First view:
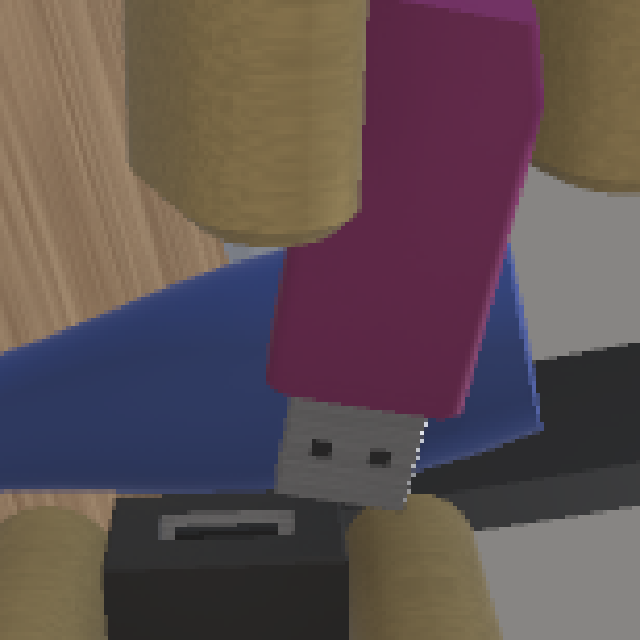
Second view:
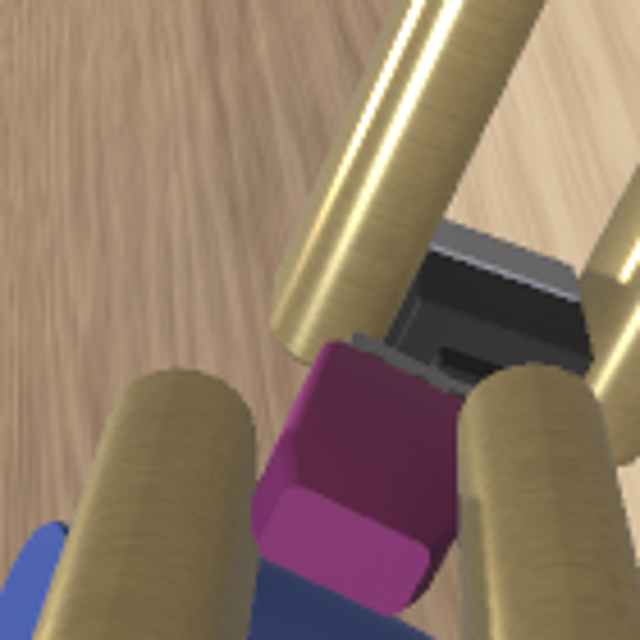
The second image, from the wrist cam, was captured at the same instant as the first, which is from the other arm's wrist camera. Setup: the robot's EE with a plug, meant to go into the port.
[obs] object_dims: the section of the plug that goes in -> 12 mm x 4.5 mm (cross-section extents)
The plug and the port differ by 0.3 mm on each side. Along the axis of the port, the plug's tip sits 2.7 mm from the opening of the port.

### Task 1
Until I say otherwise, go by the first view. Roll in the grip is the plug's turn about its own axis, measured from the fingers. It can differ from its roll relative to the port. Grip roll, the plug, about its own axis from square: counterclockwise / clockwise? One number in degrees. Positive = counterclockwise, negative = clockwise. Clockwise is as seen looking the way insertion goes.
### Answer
-27

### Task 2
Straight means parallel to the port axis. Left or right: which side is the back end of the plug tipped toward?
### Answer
Right

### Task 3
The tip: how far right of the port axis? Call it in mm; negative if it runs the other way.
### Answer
10.6

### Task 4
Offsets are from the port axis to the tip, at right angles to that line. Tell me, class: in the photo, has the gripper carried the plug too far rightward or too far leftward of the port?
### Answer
It has carried it too far rightward.

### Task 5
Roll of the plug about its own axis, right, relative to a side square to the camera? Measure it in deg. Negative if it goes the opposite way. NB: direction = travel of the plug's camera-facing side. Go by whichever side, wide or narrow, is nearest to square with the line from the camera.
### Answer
7

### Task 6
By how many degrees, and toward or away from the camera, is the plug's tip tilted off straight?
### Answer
11 degrees, away from the camera.

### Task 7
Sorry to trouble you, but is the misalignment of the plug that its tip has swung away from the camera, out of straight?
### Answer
Yes
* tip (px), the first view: [339, 489]
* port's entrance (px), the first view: [226, 524]
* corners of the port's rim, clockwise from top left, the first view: [159, 514], [293, 509], [295, 534], [156, 540]
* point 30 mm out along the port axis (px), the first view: [209, 206]
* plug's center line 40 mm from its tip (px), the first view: [430, 77]
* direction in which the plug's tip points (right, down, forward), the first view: [-0.17, 0.83, 0.54]
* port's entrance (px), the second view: [482, 380]
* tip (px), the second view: [394, 369]
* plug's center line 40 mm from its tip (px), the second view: [353, 519]
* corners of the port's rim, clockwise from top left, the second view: [440, 345], [541, 379], [522, 414], [422, 380]
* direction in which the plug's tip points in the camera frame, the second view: [0.05, -0.26, 0.96]
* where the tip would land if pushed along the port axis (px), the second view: [393, 356]
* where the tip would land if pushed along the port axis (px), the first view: [339, 515]
